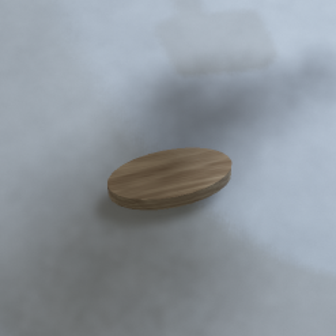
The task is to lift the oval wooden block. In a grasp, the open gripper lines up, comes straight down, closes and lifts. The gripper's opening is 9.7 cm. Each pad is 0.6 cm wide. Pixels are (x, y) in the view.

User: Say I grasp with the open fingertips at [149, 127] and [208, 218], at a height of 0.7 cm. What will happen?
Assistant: It's held firmly, and lifts cleanly.
